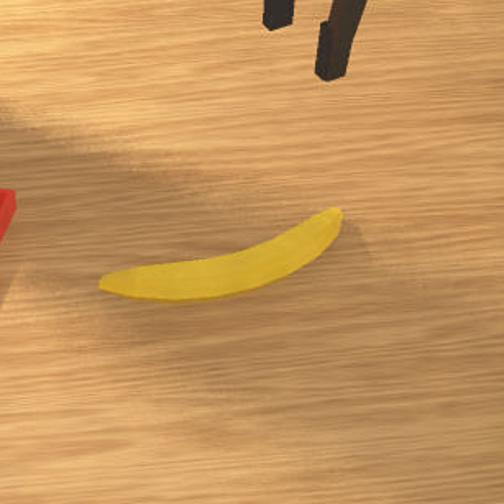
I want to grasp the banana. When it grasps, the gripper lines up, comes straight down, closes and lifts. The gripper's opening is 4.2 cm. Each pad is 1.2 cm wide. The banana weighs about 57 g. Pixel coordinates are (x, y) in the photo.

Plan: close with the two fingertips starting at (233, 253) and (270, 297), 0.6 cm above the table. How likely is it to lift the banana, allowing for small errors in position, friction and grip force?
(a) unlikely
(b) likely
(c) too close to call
b
